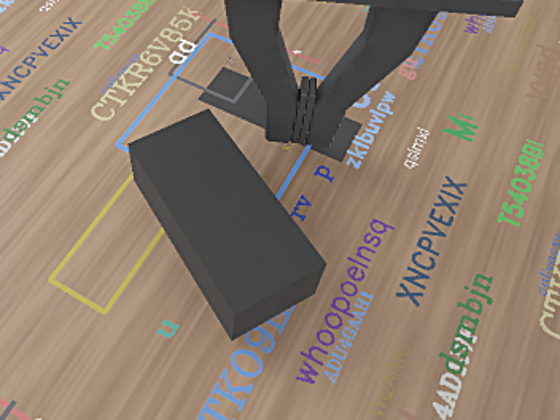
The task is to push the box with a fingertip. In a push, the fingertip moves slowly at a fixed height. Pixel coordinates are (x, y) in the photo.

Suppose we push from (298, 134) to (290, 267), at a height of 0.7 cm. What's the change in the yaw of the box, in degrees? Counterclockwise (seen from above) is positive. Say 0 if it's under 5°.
-23
